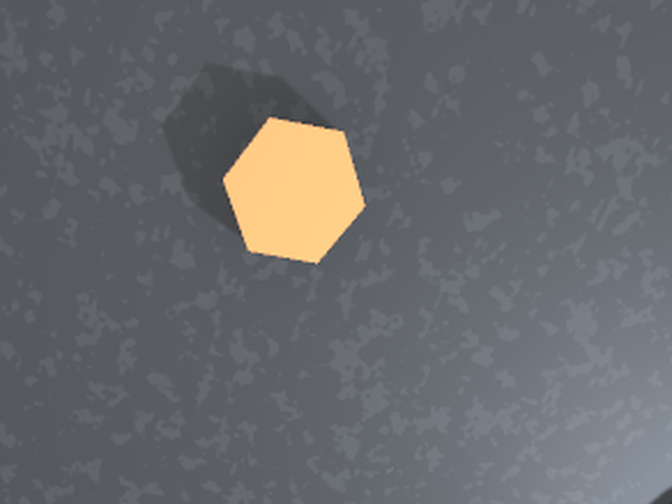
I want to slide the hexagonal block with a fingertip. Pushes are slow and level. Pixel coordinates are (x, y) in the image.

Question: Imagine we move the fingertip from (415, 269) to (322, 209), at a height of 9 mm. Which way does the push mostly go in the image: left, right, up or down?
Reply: left

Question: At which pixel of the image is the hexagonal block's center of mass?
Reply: (293, 190)

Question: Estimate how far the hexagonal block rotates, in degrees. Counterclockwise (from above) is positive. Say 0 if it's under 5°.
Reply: 0
